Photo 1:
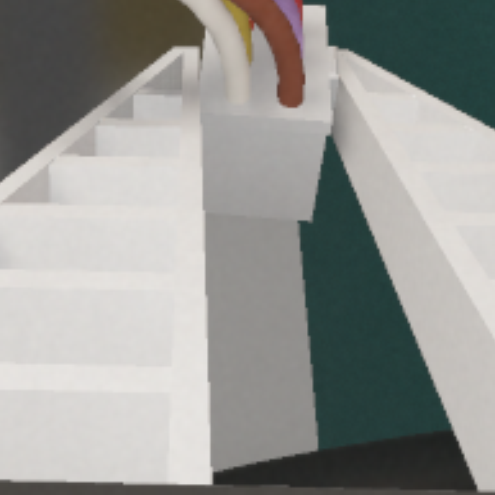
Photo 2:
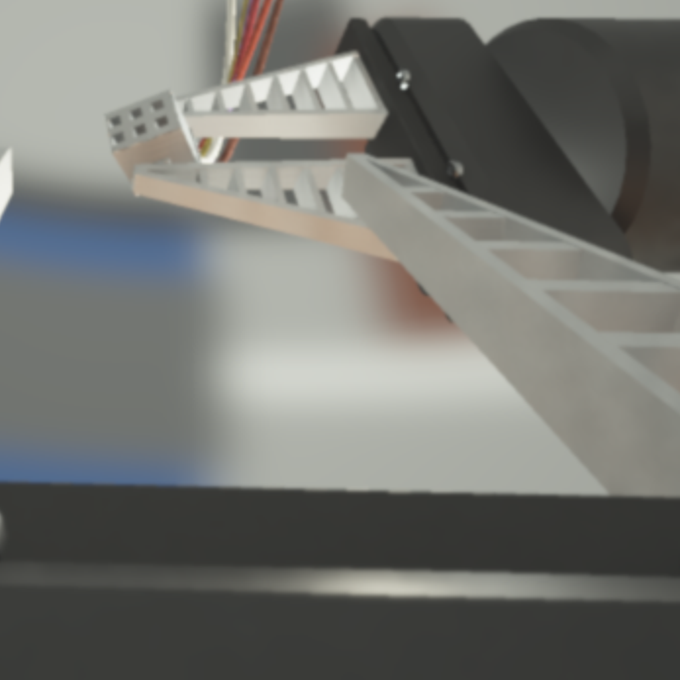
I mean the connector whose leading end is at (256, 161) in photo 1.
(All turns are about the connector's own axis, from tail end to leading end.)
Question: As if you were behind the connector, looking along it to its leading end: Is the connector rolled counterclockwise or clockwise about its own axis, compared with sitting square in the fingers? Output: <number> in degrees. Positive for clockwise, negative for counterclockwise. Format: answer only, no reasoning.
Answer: 4.9
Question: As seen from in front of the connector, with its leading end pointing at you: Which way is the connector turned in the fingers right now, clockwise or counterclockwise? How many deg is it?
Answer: counterclockwise, 4.9°
